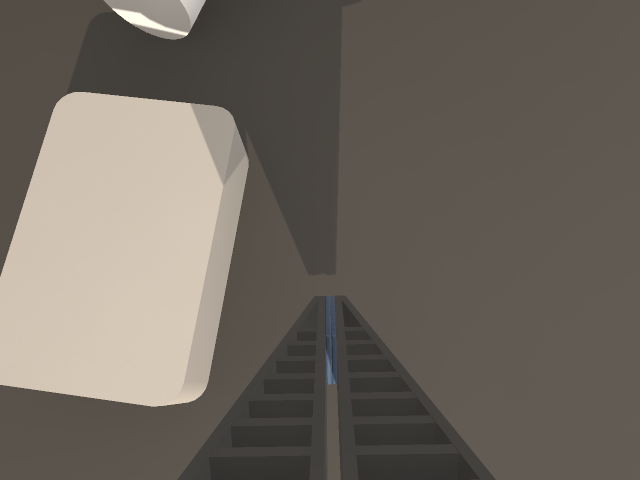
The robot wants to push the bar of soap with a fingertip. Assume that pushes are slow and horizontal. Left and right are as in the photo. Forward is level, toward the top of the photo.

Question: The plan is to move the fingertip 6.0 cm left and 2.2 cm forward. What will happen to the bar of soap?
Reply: It slides along with almost no turn.

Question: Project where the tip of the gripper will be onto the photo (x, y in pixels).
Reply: [136, 244]

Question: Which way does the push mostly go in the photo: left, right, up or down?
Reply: left
